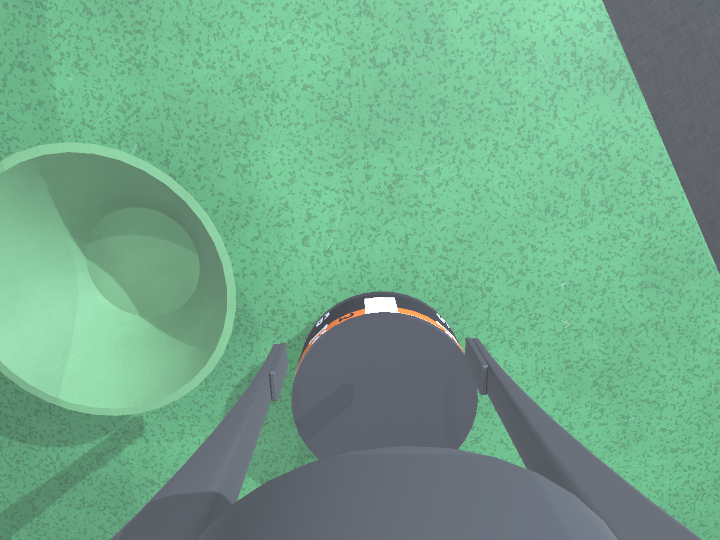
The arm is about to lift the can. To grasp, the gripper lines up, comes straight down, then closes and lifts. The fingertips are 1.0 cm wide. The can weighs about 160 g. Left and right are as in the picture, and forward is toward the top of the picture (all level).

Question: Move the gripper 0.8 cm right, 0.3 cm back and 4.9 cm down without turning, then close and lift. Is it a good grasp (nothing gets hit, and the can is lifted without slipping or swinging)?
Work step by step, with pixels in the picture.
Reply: Open fingertips: (320, 314) and (457, 310)
Their height above the table: 2.1 cm
Way in: clear.
The fingers overlap it by 1.4 cm from their tips.
They only catch its edge, so the first finger pushes it aside.
Answer: No
